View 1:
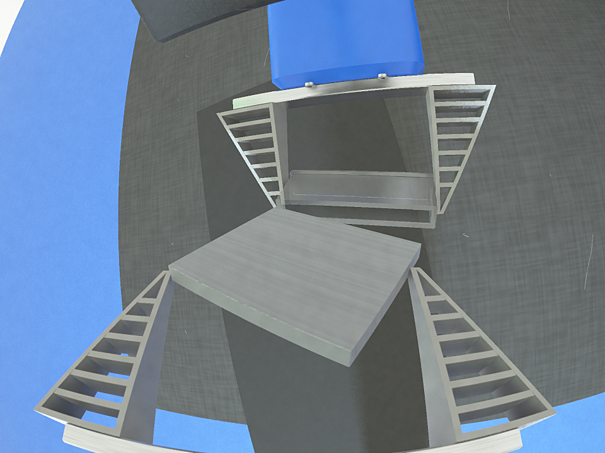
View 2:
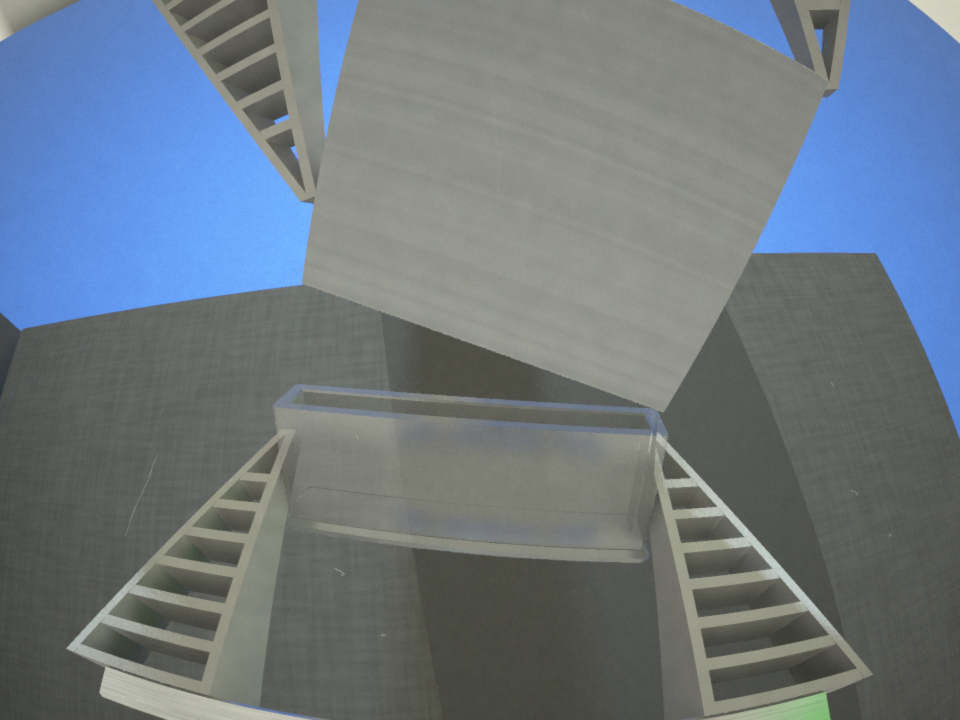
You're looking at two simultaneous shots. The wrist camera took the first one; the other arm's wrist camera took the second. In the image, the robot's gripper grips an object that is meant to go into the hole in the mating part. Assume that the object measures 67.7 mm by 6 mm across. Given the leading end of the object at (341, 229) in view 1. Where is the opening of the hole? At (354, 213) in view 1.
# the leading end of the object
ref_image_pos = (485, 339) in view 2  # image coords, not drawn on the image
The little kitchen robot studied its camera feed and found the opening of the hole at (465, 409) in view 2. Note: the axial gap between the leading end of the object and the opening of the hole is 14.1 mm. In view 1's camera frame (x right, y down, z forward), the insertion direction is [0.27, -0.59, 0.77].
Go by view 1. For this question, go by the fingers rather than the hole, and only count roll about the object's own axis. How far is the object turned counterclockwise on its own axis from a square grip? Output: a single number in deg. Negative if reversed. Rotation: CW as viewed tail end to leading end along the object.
-1

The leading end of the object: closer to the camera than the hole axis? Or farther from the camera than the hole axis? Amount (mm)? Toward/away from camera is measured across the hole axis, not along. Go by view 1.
0.2 mm closer

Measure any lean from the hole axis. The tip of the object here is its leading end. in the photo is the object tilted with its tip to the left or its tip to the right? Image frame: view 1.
right

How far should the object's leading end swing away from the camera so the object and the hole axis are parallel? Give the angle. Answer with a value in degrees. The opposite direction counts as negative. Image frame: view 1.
-8

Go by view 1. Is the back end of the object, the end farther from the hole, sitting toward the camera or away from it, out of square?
Toward the camera

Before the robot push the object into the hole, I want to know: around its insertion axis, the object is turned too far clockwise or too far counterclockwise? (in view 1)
Too far clockwise

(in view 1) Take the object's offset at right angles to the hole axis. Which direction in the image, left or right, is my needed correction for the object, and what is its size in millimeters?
Right, 3.4 mm

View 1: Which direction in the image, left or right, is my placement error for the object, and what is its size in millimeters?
Left, 3.4 mm

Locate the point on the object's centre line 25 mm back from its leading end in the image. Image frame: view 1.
(309, 255)

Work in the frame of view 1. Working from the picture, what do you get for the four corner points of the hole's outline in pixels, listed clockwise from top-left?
(281, 204), (431, 211), (429, 223), (283, 215)

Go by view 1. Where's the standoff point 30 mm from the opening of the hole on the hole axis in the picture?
(342, 257)

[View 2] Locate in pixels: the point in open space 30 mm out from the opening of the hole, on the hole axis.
(469, 246)

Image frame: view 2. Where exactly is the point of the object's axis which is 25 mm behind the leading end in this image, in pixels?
(532, 206)

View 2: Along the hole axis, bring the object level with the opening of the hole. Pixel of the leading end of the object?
(482, 413)

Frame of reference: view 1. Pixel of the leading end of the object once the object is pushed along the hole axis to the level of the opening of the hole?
(347, 211)

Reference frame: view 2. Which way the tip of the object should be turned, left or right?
It should be turned to the right.
